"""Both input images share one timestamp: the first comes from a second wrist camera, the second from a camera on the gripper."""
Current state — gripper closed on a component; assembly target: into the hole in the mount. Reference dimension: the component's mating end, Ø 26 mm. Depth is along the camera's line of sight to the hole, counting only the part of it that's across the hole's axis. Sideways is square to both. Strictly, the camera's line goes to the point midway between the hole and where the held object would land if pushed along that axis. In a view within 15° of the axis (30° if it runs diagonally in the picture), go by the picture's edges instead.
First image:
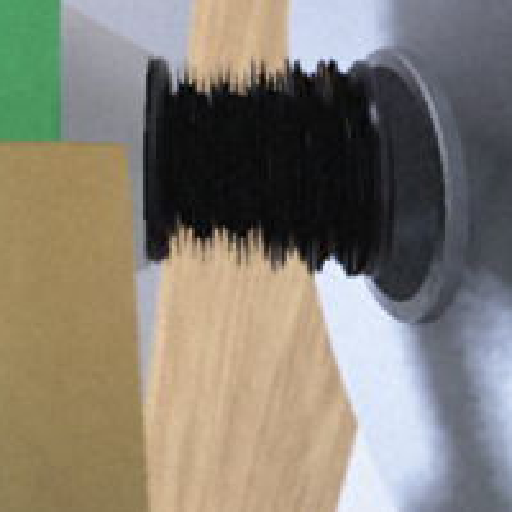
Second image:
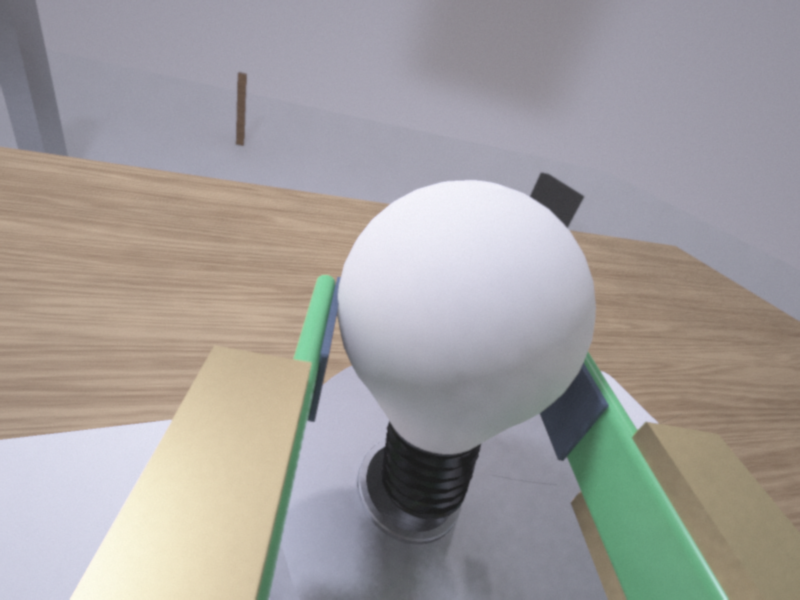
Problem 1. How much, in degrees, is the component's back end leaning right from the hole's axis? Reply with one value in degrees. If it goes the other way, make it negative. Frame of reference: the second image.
-10.5

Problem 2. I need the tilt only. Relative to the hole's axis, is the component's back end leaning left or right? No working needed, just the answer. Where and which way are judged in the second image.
Left

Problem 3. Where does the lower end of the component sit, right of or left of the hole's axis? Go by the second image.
Right

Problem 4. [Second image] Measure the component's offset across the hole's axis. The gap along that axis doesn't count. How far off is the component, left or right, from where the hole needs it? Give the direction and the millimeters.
3 mm right

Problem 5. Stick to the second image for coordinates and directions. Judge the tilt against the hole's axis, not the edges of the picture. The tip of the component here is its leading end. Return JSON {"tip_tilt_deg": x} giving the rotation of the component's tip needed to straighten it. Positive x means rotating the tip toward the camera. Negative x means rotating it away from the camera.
{"tip_tilt_deg": -2.4}
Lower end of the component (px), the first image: (372, 166)
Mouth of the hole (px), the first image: (383, 179)
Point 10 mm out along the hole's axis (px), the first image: (300, 178)
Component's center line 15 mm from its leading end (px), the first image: (241, 161)
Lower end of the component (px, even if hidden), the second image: (423, 480)
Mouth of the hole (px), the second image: (411, 482)
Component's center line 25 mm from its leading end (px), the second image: (436, 416)
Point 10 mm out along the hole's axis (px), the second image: (420, 463)
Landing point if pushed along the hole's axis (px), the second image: (421, 484)
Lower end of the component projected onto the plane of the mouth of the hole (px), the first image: (392, 166)

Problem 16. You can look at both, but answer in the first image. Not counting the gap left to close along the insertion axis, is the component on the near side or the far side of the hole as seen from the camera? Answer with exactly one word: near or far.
near

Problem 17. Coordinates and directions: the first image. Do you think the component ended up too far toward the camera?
Yes

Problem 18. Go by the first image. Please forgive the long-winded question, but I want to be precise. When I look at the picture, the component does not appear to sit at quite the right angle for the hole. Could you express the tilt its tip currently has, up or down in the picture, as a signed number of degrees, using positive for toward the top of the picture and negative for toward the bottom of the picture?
-1.6°

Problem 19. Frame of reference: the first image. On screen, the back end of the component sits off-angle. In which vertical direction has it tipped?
Up
